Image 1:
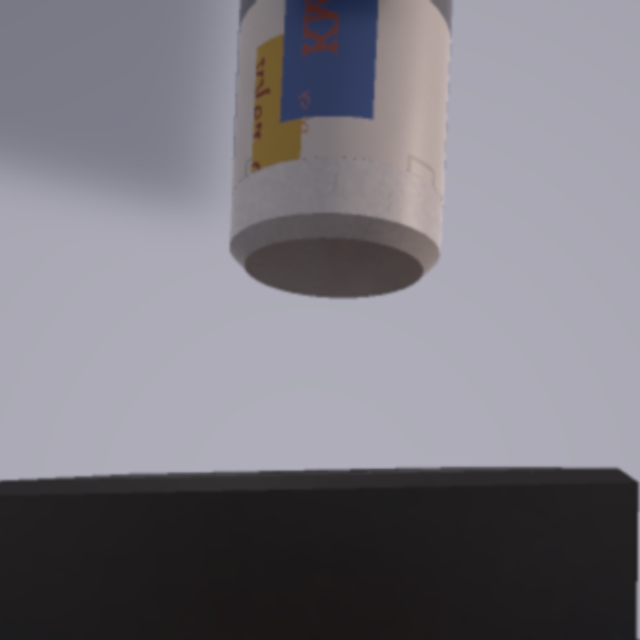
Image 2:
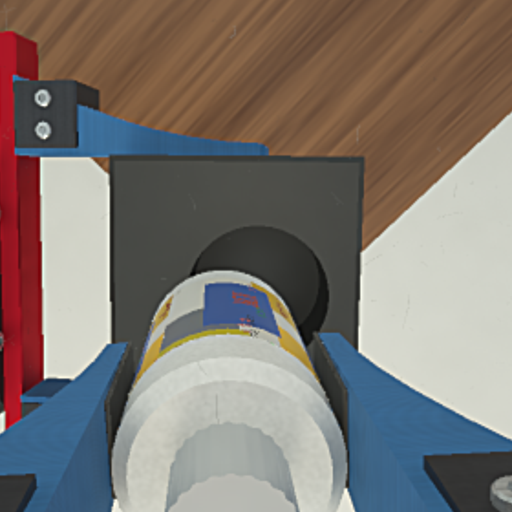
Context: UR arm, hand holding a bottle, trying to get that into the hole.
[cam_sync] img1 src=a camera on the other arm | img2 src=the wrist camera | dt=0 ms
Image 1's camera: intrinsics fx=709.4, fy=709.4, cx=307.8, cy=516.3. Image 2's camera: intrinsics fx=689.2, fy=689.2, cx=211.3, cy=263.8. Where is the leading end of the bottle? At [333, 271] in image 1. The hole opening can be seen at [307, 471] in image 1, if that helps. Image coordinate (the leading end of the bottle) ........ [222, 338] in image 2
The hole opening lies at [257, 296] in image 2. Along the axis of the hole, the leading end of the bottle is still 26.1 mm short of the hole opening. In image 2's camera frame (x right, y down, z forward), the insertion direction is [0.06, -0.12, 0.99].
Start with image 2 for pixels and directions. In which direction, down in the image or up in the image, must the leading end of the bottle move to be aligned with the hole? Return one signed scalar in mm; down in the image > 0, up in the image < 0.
-4
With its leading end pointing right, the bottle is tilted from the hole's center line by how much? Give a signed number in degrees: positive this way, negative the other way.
-3.4
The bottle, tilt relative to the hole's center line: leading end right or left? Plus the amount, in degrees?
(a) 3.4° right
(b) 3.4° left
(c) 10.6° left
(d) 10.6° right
b
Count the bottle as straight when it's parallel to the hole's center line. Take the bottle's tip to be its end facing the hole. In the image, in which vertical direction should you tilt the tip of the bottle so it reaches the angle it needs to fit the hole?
Down
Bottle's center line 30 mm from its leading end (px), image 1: [344, 41]
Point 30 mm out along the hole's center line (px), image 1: [303, 256]
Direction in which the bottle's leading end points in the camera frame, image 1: [-0.05, 1.00, 0.01]
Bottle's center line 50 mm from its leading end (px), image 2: [228, 460]
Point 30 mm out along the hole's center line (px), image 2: [258, 323]
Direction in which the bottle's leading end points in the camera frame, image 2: [0.00, -0.18, 0.98]
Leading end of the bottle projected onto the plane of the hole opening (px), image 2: [227, 312]
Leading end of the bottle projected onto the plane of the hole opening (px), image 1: [336, 471]
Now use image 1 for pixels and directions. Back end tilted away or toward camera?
away
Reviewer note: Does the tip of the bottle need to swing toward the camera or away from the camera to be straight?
The tip needs to swing 3.5° away from the camera.
